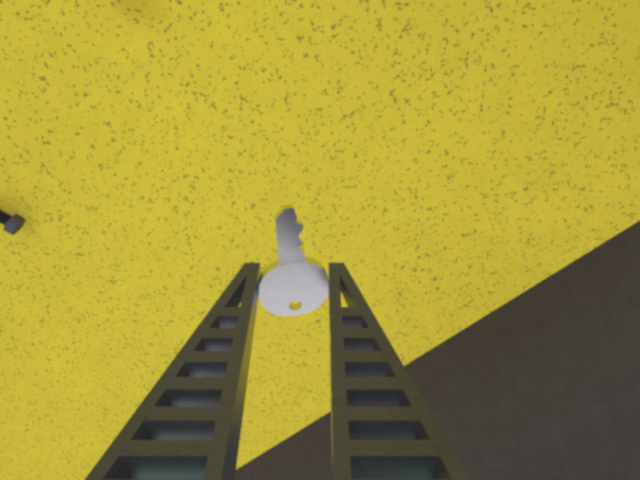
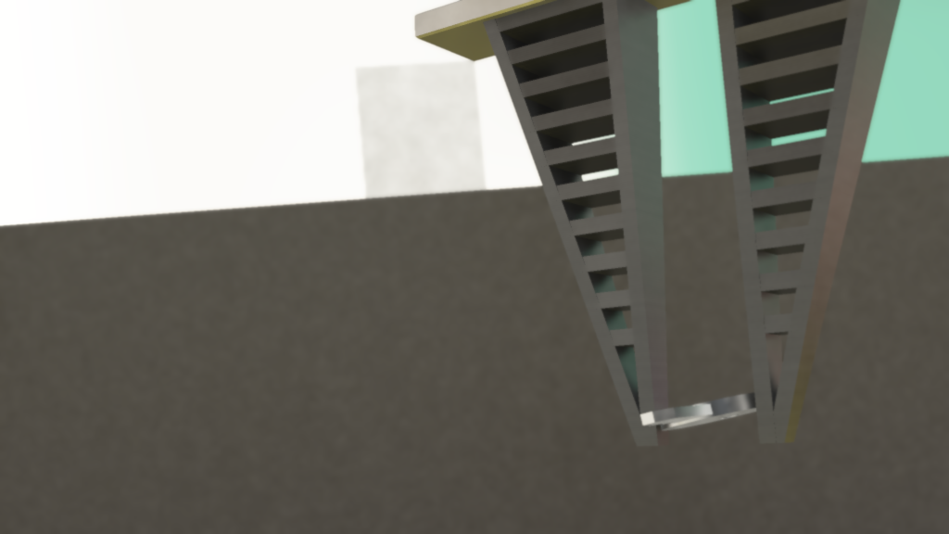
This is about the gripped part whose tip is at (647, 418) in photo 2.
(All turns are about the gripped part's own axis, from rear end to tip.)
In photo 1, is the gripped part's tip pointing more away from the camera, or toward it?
Toward
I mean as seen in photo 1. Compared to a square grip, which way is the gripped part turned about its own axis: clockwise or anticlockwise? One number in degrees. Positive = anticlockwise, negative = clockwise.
11
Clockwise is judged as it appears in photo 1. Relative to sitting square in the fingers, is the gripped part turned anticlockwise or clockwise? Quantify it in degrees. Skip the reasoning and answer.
11° anticlockwise
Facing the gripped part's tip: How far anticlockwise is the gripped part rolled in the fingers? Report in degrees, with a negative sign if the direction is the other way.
11
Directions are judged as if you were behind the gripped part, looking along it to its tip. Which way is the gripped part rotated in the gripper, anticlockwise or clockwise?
Clockwise
